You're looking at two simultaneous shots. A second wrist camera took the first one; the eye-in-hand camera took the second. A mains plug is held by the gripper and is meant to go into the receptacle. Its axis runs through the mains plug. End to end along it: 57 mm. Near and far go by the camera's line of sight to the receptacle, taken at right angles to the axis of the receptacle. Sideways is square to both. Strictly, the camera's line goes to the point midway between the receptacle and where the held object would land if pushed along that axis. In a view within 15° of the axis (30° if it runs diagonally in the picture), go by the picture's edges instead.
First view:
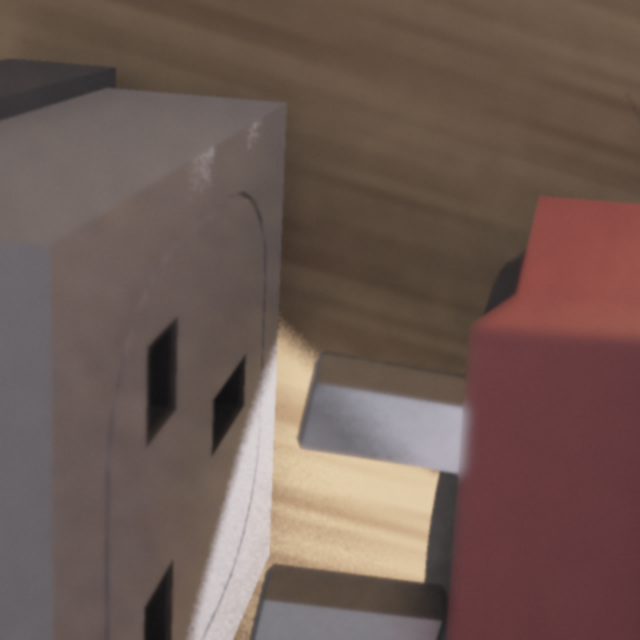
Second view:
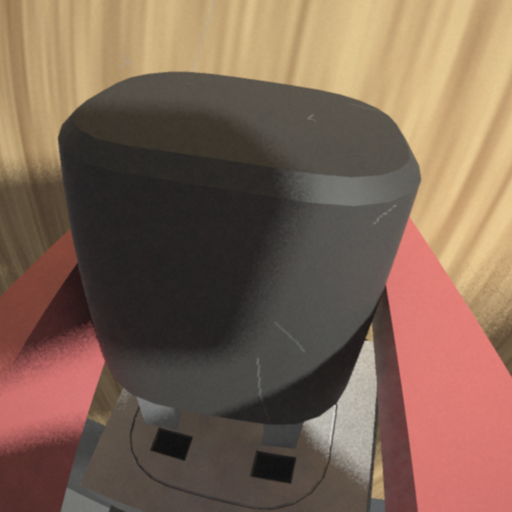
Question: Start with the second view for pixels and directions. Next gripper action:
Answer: Tilt the mains plug's back end 11.6° to the left, pivoting on its tip. Roll it 7.4° clockwise, as seen from its back end. Move the mains plug 1.5 mm to the left and 2.0 mm nearer to the camera. Then slide it straight in.

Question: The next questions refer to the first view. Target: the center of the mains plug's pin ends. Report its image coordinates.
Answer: [299, 435]

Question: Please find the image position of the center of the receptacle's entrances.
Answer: [202, 443]

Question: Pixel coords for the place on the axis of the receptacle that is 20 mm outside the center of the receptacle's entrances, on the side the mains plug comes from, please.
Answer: [422, 456]

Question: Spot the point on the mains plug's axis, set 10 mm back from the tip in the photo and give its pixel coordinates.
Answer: [403, 451]

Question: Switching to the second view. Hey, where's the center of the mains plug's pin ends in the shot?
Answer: [228, 390]

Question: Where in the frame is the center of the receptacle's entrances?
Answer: [231, 417]

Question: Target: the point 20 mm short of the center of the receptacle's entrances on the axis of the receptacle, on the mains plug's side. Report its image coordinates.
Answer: [211, 369]

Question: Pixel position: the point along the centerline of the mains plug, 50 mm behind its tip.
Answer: [239, 162]

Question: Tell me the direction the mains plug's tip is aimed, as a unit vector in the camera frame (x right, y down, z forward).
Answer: [-0.18, 0.86, 0.48]

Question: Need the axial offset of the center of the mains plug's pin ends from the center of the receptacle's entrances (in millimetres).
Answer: 8.1 mm

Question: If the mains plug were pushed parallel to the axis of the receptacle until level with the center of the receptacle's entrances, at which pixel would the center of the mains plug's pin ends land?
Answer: [235, 407]

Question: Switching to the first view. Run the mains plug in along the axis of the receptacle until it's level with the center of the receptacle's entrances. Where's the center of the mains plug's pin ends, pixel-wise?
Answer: [211, 429]

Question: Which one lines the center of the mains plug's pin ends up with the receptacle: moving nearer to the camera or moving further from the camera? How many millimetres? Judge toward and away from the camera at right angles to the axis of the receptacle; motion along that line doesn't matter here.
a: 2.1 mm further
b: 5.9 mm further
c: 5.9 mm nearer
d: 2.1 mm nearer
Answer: d

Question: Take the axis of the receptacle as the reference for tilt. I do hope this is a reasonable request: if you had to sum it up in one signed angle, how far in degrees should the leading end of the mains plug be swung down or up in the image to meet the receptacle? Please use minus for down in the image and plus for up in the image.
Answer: -5.2°

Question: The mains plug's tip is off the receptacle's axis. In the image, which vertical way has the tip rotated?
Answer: Up
